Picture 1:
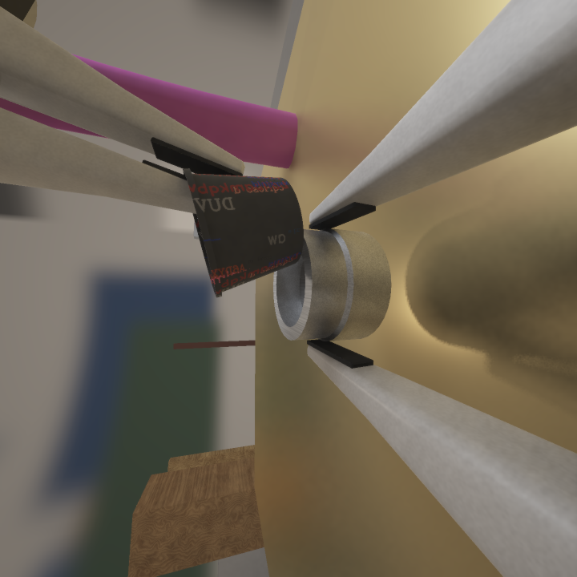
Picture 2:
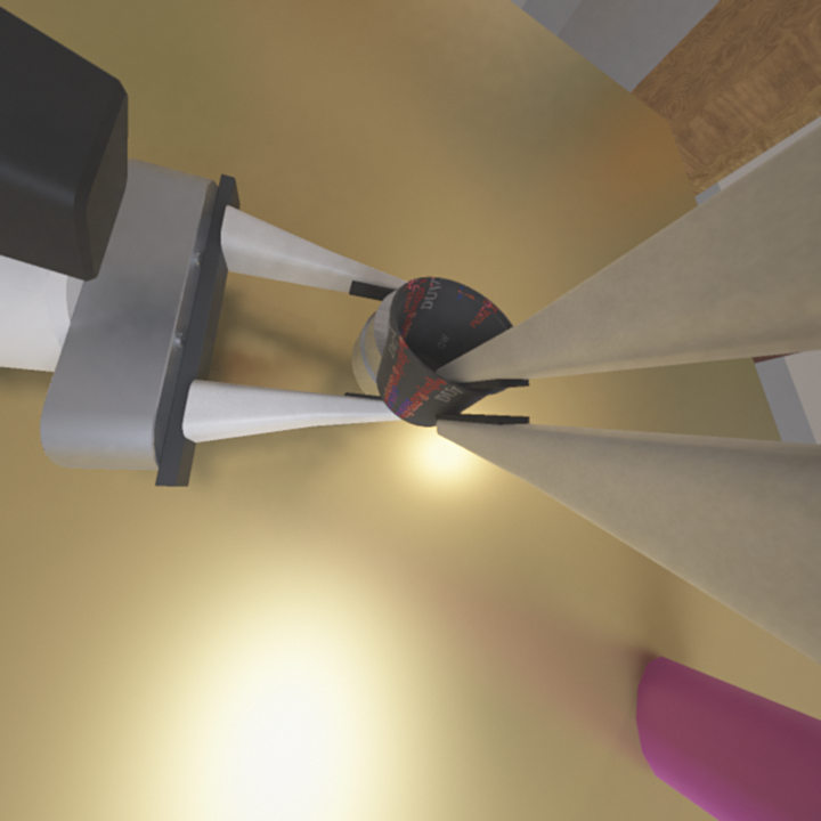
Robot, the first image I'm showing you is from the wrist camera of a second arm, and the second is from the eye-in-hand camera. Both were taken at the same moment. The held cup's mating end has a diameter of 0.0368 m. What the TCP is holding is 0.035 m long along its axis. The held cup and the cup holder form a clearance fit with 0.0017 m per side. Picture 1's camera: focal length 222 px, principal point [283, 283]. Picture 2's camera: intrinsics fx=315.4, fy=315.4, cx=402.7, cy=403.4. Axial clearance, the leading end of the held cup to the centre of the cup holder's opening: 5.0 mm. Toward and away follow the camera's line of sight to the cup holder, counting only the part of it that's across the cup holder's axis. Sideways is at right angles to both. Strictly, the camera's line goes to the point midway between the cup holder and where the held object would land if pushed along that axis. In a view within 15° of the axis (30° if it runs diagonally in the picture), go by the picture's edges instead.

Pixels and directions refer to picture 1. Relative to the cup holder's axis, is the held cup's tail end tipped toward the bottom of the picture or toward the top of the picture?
Down

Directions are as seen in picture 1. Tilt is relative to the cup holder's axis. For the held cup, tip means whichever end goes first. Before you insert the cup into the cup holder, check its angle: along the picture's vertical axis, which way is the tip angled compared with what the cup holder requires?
Up

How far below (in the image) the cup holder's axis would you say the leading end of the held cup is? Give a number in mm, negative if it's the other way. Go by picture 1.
-27

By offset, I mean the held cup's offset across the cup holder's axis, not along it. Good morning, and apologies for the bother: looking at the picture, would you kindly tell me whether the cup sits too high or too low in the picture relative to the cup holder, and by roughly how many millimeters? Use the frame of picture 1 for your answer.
Too high, by 27 mm

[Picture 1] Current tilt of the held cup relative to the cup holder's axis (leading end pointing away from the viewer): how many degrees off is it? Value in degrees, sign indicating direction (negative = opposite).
3.3

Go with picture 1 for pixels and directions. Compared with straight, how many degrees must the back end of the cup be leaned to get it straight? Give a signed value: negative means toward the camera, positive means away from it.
+3.3°

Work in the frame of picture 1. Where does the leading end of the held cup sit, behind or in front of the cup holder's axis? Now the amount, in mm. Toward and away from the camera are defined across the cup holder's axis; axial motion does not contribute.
3 mm in front

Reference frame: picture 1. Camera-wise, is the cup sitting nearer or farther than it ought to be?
nearer

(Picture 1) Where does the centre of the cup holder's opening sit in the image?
[288, 284]

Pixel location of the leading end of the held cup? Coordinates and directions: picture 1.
[283, 223]

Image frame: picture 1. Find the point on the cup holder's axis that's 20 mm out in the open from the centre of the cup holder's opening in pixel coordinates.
[246, 283]

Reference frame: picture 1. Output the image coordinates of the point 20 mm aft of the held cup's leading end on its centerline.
[239, 231]

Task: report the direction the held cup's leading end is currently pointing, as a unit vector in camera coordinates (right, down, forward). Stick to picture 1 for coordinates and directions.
[0.91, -0.25, 0.32]

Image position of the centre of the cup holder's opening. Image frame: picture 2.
[428, 337]

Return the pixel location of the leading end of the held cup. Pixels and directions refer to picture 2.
[419, 387]

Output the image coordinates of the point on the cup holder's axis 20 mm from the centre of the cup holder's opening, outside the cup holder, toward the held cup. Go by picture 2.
[450, 315]

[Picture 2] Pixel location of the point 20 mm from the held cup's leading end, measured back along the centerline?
[440, 358]

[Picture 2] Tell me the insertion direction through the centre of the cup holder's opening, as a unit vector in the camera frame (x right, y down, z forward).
[-0.38, 0.25, 0.89]

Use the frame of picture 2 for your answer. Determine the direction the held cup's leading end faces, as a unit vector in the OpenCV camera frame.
[-0.35, 0.49, 0.80]

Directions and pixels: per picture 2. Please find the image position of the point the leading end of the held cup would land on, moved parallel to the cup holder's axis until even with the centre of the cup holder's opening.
[414, 390]

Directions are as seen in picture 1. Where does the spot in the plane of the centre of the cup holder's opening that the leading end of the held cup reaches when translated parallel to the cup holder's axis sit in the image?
[294, 224]
